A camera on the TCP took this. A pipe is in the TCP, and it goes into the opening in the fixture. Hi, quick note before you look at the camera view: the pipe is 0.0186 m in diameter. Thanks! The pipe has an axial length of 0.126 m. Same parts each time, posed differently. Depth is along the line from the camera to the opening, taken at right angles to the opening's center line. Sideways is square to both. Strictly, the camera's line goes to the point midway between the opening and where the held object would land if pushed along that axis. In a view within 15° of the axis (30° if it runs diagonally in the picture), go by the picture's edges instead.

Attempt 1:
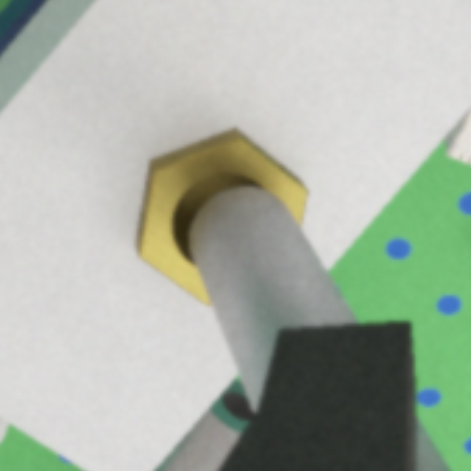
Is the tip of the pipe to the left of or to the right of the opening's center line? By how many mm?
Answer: 1.8 mm right

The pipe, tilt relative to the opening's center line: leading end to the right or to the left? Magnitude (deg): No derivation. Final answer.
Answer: 0 degrees

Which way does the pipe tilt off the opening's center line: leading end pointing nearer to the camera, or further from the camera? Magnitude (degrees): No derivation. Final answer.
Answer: 0 degrees
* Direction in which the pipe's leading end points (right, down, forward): [-0.28, -0.33, 0.90]

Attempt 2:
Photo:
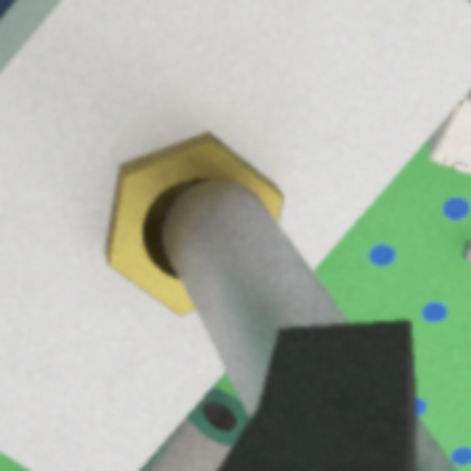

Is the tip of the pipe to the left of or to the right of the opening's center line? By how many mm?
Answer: 3.1 mm right

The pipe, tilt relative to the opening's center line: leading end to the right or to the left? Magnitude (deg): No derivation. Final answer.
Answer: 3 degrees left

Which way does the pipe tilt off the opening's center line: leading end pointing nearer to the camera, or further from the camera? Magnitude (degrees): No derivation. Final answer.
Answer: 2 degrees nearer
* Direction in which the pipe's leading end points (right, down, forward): [-0.34, -0.34, 0.88]

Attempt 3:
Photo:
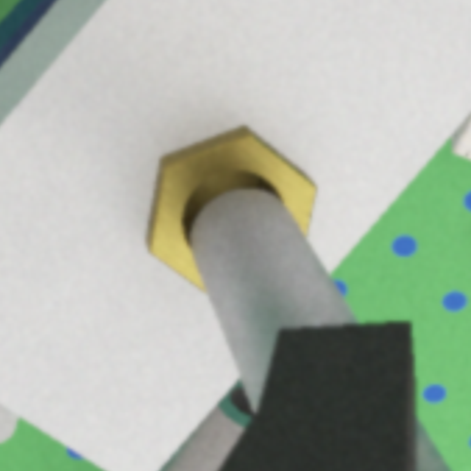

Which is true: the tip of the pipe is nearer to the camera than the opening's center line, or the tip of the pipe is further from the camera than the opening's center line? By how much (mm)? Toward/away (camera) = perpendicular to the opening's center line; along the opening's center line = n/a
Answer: 0.0 mm

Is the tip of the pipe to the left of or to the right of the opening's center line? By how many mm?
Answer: 0.0 mm

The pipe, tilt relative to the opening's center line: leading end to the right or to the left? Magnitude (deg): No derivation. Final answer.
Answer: 0 degrees

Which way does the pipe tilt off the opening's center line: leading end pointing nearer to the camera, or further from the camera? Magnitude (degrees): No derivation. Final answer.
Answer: 0 degrees
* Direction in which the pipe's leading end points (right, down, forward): [-0.28, -0.32, 0.90]

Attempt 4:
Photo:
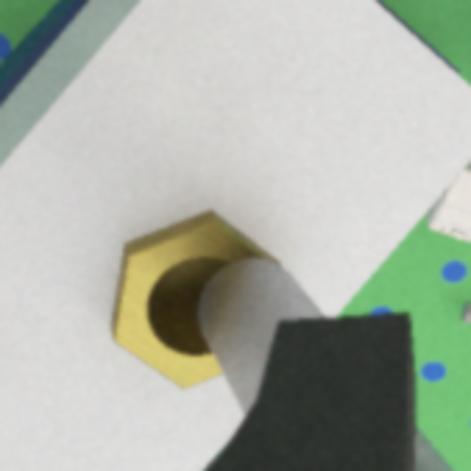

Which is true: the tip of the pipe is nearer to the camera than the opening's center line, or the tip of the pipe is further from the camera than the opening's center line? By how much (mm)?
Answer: 2.8 mm further

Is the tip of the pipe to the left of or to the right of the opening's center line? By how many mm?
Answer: 8.0 mm right

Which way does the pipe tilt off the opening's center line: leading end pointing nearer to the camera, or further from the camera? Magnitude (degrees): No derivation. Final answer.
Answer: 7 degrees further
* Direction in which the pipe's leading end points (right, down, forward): [-0.27, -0.19, 0.94]

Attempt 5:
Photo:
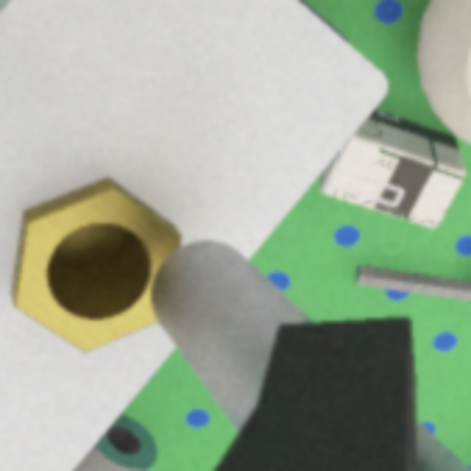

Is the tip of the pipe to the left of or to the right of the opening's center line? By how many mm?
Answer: 14.4 mm right

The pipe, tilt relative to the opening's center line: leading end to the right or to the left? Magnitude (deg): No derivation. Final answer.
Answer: 3 degrees left

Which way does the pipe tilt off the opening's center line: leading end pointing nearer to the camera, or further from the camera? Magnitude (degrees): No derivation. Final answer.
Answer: 5 degrees further
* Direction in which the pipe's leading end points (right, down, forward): [-0.37, -0.22, 0.90]

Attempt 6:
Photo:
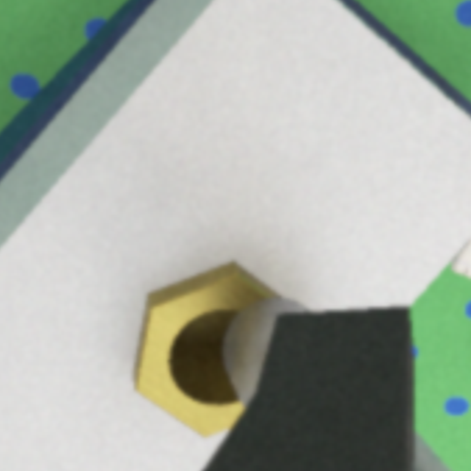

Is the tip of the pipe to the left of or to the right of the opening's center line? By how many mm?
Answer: 9.5 mm right

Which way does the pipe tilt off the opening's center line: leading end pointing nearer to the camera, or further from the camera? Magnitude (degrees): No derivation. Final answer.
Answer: 13 degrees further
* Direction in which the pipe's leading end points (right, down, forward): [-0.22, -0.11, 0.97]

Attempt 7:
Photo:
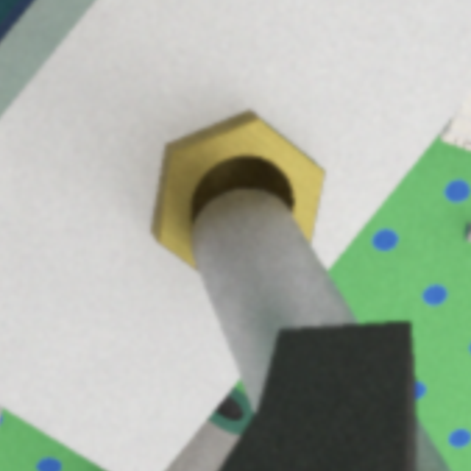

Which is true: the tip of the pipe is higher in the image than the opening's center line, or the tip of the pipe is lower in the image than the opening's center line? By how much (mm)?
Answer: 4.2 mm lower

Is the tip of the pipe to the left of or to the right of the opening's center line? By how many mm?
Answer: 1.5 mm left

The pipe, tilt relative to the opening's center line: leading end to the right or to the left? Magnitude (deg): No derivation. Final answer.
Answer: 5 degrees right

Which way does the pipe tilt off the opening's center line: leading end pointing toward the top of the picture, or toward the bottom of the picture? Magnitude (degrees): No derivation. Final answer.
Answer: 1 degree up
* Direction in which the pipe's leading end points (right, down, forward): [-0.28, -0.32, 0.90]

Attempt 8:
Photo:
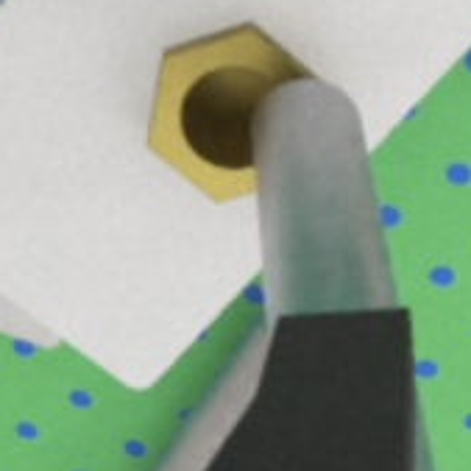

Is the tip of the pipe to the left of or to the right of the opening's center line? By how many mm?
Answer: 12.0 mm right

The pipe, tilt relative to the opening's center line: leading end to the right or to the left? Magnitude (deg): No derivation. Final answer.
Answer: 0 degrees

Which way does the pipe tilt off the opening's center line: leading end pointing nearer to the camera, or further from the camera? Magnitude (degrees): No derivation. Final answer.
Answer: 12 degrees nearer
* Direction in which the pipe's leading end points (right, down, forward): [-0.13, -0.53, 0.83]
